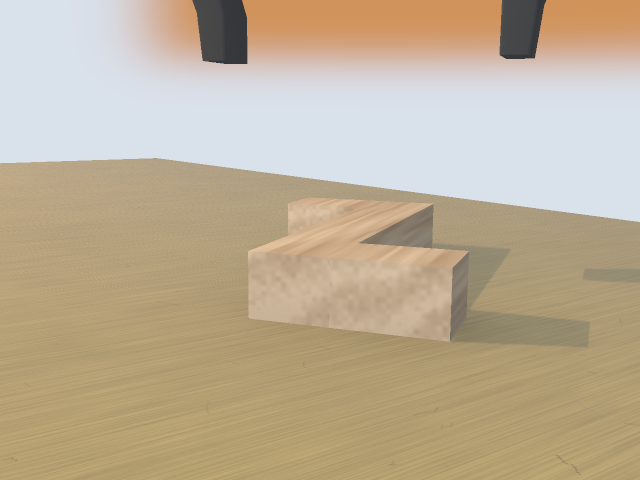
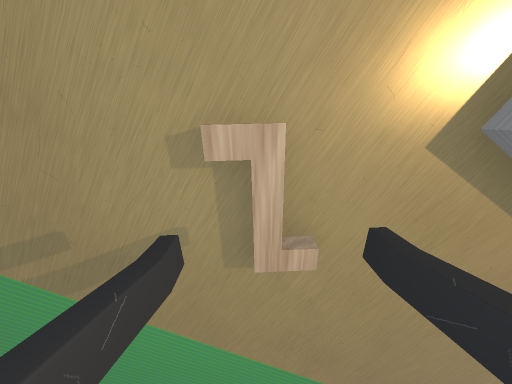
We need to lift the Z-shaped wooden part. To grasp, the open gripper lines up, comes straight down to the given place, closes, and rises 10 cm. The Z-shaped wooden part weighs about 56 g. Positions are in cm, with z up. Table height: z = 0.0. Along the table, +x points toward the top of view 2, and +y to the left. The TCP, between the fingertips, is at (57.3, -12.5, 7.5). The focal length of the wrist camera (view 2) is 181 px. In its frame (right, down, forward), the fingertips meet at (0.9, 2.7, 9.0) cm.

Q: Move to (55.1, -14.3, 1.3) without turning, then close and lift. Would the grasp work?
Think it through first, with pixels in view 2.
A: Open fingertips: (231, 222) and (337, 218)
Their height above the table: 1.3 cm
Way in: clear.
The fingers overlap it by 0.7 cm from their tips.
Width at the pads: 2.5 cm
Once gripped, the pads press on it head-on.
Weight: about 56 g
Center of mass: (266, 204), 1.4 cm horizontally from the middle of where it's gripped
The pads can hold that.
Answer: Yes.
